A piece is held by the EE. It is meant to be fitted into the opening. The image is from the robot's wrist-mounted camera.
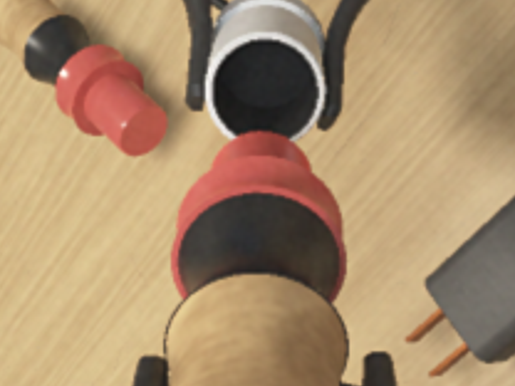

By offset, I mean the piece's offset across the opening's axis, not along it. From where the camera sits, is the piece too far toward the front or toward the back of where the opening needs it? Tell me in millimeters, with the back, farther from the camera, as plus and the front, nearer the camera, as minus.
+13.3 mm

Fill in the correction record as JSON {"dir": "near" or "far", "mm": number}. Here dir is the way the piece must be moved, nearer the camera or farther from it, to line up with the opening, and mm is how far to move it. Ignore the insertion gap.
{"dir": "near", "mm": 13.3}

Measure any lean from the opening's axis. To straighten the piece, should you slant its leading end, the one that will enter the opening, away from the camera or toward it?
away
